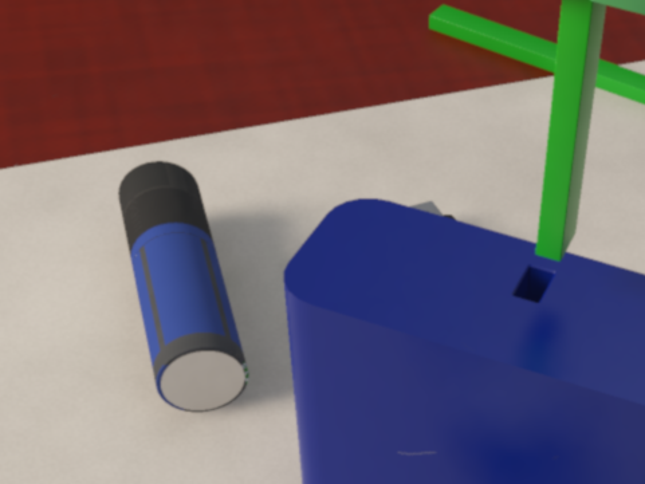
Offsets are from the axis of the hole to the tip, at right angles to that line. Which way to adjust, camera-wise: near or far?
Far.
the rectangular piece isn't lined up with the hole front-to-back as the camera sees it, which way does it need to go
back, away from the camera
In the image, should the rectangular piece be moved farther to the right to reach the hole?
No
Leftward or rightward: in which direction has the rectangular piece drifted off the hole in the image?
Rightward
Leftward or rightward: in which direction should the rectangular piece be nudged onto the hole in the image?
Leftward
